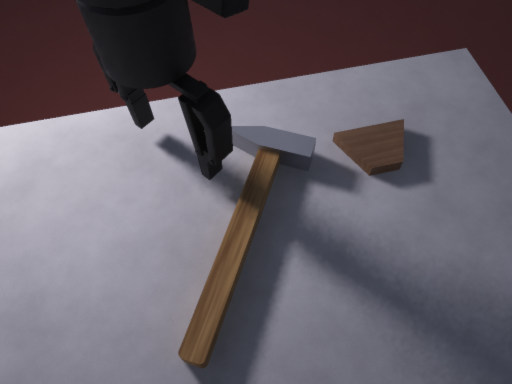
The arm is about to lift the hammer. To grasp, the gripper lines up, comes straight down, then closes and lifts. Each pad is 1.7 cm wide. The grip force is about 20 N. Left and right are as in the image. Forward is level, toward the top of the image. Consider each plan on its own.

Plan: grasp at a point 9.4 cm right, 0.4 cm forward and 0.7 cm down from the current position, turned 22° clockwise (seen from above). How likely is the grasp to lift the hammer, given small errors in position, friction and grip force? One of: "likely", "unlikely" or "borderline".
likely

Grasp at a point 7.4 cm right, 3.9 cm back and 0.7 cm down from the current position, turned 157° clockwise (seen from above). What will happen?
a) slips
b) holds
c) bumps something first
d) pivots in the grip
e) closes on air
b
